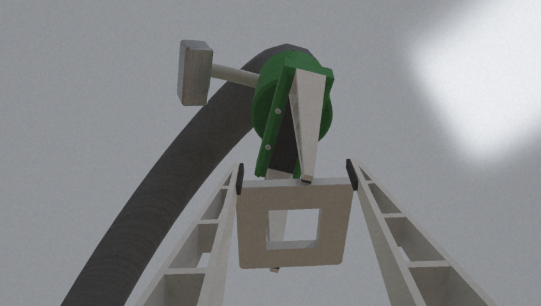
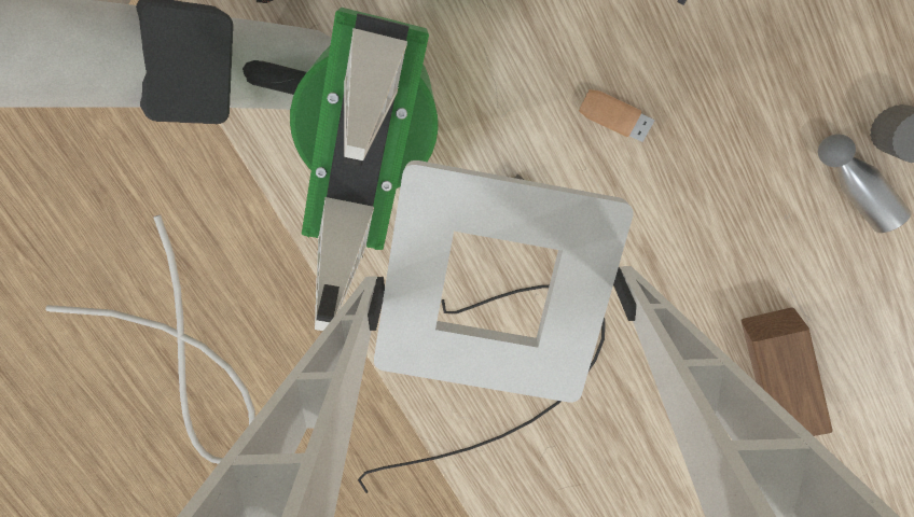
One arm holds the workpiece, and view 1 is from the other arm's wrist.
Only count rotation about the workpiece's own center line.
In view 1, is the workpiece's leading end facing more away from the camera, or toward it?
toward
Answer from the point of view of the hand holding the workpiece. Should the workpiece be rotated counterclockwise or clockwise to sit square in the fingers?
counterclockwise
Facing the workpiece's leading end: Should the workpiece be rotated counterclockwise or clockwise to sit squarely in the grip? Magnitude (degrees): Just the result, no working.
13° clockwise
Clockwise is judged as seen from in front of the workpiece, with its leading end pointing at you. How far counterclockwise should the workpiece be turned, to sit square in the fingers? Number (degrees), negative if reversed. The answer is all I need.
-13
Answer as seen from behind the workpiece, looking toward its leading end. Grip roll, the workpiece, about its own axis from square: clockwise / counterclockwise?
clockwise
